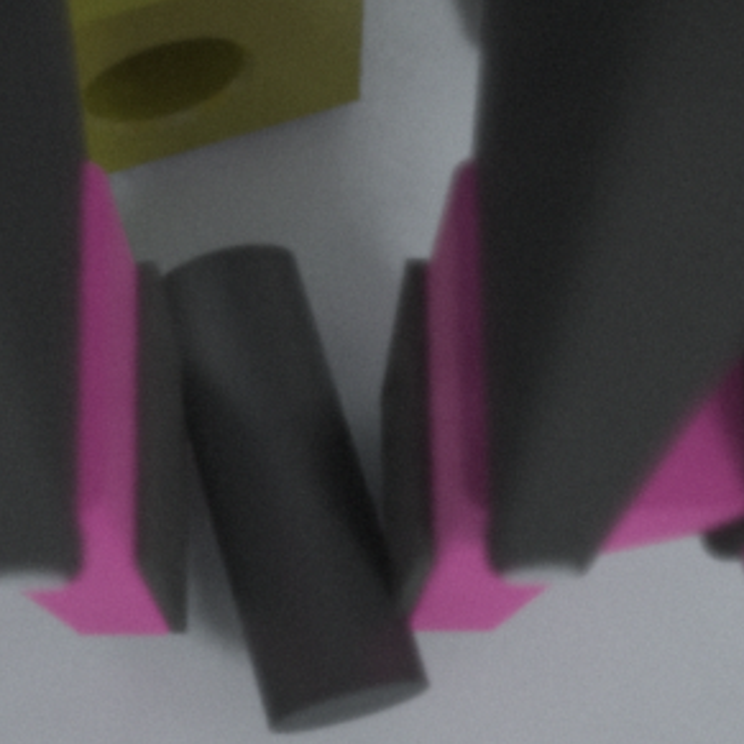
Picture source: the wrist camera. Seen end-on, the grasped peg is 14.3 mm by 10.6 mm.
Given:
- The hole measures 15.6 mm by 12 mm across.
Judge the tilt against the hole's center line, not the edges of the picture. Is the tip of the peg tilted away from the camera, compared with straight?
Yes

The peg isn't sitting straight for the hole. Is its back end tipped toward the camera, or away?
Toward

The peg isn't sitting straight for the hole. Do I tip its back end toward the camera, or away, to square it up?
Away

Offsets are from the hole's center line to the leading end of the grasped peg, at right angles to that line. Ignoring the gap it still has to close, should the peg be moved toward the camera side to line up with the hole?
Yes

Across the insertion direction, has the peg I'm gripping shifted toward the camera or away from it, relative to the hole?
It has shifted away from the camera.
